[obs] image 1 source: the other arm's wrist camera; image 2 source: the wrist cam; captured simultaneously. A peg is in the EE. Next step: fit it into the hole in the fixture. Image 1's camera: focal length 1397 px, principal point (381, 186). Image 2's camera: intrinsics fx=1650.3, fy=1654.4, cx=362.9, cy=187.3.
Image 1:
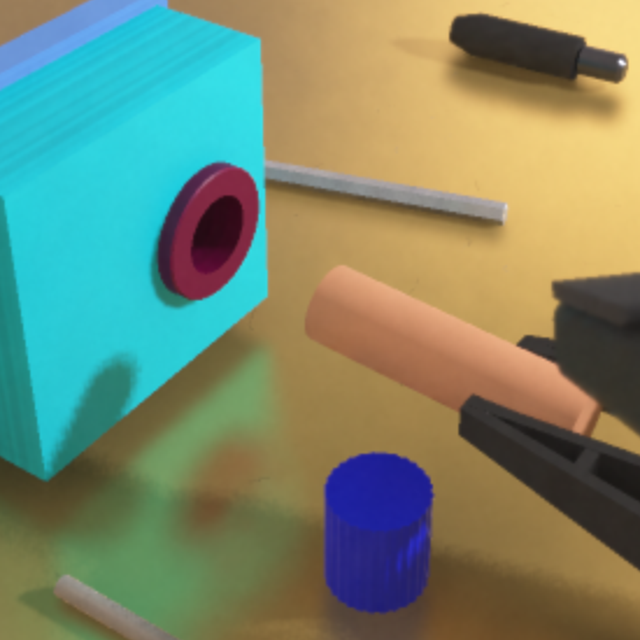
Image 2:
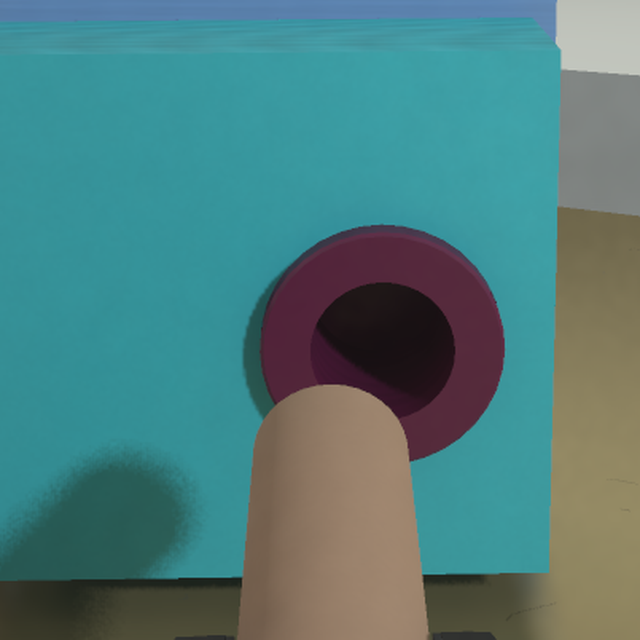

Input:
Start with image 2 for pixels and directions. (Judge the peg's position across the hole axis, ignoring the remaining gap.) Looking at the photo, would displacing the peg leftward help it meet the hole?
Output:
No

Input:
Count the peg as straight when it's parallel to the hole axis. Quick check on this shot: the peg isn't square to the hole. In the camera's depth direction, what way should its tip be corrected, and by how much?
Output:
Away from the camera, 4°

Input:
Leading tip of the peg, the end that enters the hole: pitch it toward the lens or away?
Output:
Away

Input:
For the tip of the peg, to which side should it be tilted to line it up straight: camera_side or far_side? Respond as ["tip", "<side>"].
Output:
["tip", "far_side"]

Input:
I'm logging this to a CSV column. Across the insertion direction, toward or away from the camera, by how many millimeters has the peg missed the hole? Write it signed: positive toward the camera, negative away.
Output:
0.7
